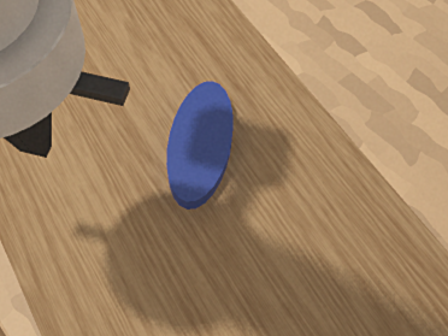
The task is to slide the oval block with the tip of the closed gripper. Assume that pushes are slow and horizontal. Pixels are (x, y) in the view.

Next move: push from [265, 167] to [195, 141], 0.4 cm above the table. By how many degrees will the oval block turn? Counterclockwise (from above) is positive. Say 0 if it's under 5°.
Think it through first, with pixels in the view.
In the view, it goes mostly left.
The center of mass is at [200, 142].
The push's line passes through the center of mass.
Pushing left, through the center of mass, slides it with almost no turn.
Answer: 0
